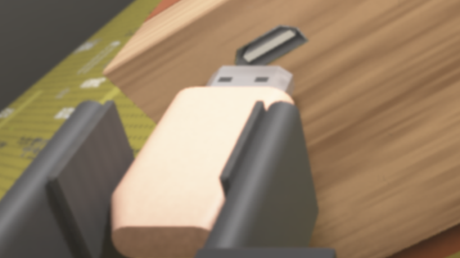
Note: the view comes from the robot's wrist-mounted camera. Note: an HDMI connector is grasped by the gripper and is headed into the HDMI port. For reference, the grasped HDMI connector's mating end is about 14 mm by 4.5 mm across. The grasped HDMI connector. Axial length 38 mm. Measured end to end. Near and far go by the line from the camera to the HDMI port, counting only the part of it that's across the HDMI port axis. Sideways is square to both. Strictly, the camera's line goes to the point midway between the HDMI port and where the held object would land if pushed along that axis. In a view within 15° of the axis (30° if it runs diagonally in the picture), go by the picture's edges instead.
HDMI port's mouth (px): (267, 48)
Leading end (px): (253, 75)
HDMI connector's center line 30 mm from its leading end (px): (189, 199)
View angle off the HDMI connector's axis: 40°
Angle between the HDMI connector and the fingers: 0°

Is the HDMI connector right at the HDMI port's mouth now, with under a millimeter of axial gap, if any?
No
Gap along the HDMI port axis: 9 mm
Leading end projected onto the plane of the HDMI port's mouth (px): (267, 48)
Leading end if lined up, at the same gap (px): (253, 76)

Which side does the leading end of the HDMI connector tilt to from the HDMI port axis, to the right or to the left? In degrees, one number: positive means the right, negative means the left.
0

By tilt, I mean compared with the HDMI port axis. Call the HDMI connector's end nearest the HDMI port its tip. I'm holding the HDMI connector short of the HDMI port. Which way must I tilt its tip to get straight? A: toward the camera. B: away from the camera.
B

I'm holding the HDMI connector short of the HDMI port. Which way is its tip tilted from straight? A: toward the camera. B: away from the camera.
A

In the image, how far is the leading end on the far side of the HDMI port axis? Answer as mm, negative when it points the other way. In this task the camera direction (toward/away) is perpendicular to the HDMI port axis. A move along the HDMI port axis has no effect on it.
0

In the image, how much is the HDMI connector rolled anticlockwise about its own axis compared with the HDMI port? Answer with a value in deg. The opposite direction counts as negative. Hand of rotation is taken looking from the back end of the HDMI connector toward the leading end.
-31
